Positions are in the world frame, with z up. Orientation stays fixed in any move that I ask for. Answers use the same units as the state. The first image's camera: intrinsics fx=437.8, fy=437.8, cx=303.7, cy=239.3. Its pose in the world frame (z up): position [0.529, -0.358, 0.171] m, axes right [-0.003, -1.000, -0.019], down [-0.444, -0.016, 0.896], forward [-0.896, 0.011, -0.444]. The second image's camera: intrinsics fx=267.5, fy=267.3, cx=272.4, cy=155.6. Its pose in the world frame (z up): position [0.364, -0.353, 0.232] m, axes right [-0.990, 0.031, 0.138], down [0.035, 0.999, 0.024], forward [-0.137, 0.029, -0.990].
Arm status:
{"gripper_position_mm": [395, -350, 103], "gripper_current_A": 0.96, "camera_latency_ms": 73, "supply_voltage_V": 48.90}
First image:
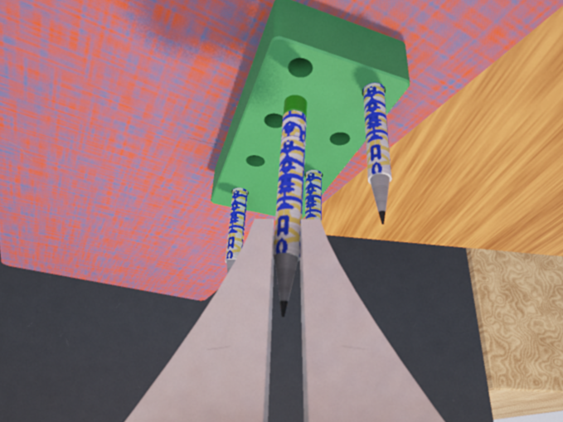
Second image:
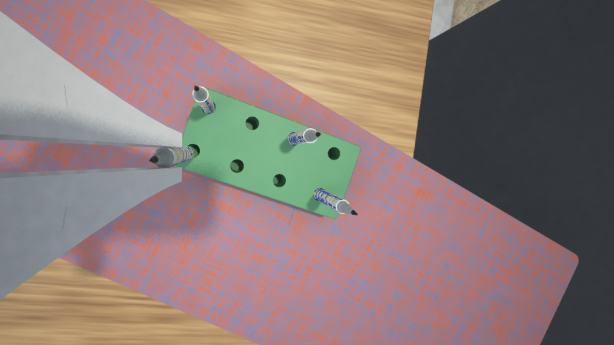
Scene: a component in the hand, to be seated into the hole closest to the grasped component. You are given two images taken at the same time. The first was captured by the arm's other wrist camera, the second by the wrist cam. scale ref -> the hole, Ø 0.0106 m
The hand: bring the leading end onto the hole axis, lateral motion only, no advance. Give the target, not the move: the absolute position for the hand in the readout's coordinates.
[395, -351, 103]
